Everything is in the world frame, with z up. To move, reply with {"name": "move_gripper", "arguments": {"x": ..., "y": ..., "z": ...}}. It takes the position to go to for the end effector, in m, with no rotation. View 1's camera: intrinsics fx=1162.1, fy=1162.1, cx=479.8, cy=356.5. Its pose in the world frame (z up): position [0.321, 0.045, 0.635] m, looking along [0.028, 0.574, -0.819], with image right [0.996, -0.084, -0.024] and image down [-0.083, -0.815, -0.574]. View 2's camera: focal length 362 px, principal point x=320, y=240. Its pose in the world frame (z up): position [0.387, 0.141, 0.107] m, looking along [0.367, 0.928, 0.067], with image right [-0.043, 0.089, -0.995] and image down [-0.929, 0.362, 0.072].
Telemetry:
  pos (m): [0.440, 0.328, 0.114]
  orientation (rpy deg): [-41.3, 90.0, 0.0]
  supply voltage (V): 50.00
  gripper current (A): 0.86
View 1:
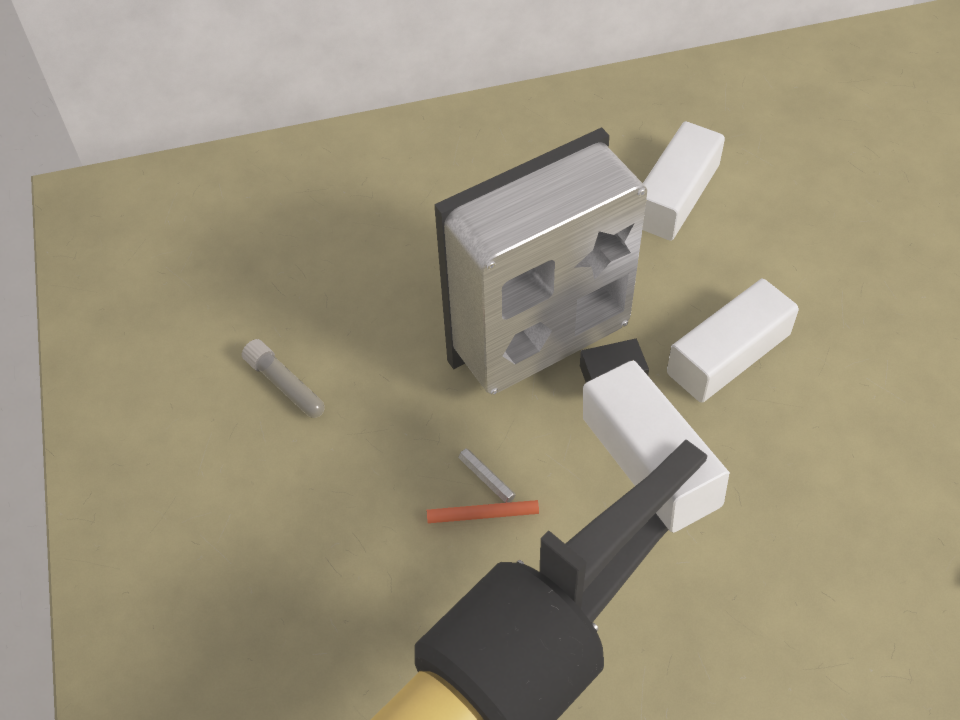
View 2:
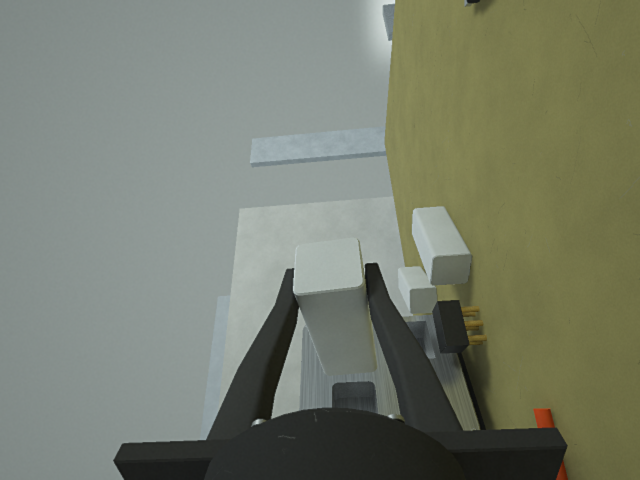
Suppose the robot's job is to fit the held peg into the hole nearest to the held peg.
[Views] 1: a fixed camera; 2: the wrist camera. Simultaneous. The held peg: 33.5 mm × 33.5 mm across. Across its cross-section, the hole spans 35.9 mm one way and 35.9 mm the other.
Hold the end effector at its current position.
{"name": "move_gripper", "arguments": {"x": 0.440, "y": 0.328, "z": 0.114}}
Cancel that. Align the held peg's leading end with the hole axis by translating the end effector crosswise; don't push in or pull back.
{"name": "move_gripper", "arguments": {"x": 0.441, "y": 0.328, "z": 0.113}}
